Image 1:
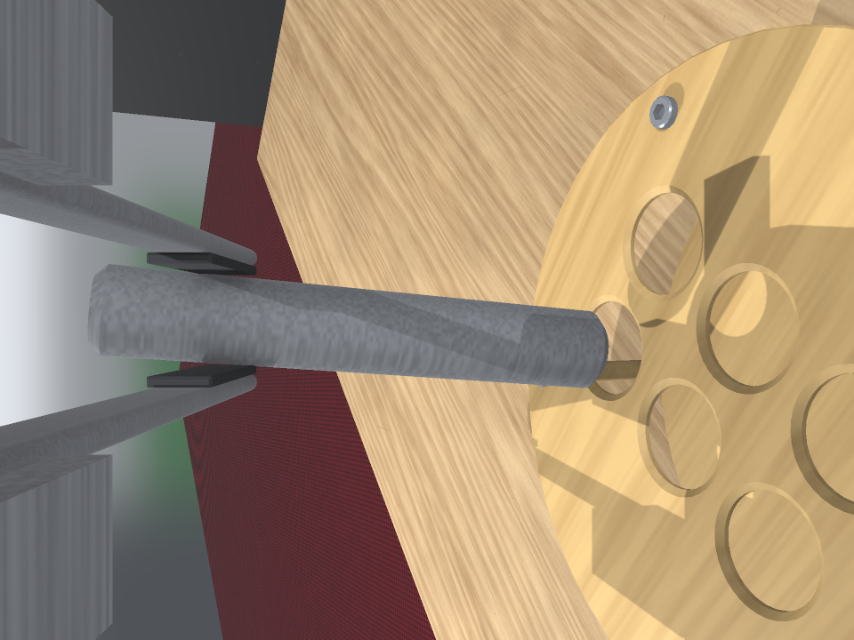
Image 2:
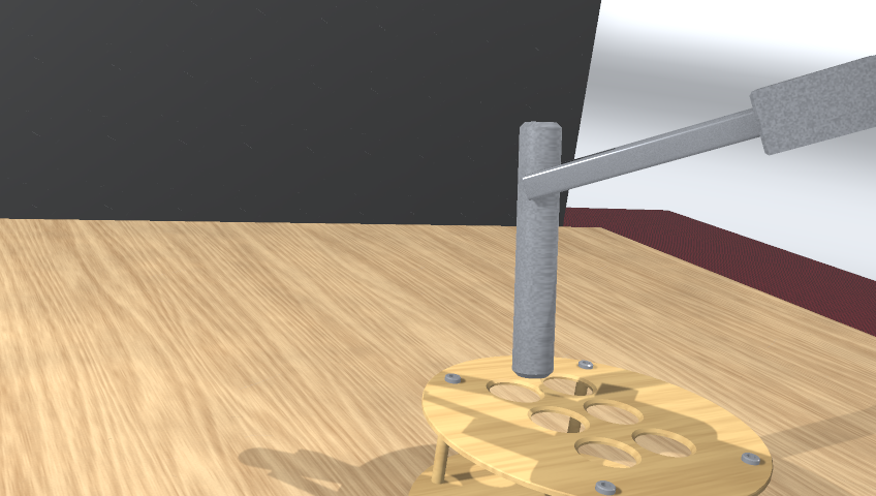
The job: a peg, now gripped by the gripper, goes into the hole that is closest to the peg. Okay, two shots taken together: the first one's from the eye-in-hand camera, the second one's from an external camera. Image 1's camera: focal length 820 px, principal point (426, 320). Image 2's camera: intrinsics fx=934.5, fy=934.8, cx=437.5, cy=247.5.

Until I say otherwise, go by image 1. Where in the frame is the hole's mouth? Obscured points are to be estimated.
(607, 347)

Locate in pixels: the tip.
(594, 350)

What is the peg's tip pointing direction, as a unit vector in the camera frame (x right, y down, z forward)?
[0.95, 0.08, 0.30]

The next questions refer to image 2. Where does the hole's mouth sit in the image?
(515, 390)

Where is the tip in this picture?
(532, 375)

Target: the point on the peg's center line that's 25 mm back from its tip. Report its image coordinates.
(534, 309)

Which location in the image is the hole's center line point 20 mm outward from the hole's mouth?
(523, 340)

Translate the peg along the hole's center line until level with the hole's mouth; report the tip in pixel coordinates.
(529, 394)

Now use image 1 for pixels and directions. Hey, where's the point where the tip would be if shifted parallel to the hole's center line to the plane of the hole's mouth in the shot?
(624, 349)

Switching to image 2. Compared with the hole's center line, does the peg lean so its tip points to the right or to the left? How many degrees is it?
7° right

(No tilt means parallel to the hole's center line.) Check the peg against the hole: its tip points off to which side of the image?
Right

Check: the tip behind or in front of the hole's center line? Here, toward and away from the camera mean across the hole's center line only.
in front

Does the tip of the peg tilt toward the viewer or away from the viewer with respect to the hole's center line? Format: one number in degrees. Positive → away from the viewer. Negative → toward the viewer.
-7

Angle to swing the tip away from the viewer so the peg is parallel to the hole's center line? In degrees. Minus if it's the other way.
7

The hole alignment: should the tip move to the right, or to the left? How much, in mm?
5 mm left

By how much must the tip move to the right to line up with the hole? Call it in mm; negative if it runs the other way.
-5

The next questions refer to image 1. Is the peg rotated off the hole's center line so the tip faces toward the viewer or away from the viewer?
toward
